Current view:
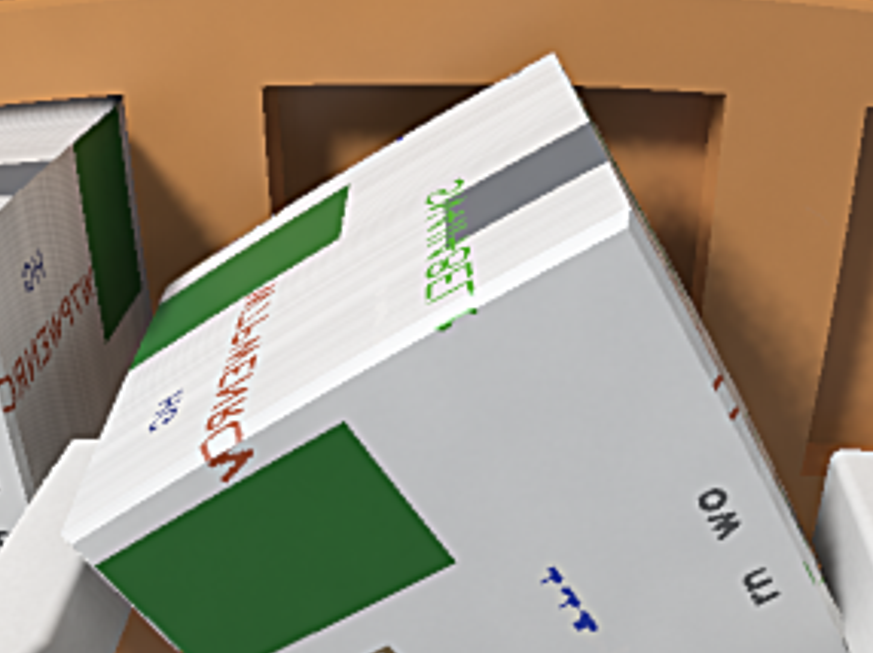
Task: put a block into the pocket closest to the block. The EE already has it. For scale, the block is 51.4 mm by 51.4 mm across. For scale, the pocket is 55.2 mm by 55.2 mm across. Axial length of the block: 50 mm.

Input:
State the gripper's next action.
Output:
Tilt the block's tail end 4.5 deg left, pivoting on its leading end. Turn it 30.6 deg clockwise, as seen from its tail end. Move the block 2 mm right and 2 mm toward the camera. Then guide it straight in.
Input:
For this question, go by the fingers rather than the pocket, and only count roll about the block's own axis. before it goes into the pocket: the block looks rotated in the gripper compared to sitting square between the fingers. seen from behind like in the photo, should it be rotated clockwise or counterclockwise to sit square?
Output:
clockwise
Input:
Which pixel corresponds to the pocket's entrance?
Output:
(489, 292)
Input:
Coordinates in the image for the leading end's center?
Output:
(467, 337)
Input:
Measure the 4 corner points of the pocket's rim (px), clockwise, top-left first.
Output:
(261, 86), (726, 93), (681, 473), (295, 467)
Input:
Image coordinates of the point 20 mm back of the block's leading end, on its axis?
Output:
(474, 425)
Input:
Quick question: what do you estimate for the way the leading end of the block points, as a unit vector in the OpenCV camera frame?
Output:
[-0.10, -0.60, 0.79]
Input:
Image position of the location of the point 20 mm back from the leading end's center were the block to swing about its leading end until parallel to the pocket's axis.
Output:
(459, 426)
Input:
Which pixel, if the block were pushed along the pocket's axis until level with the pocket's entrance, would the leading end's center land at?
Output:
(470, 301)
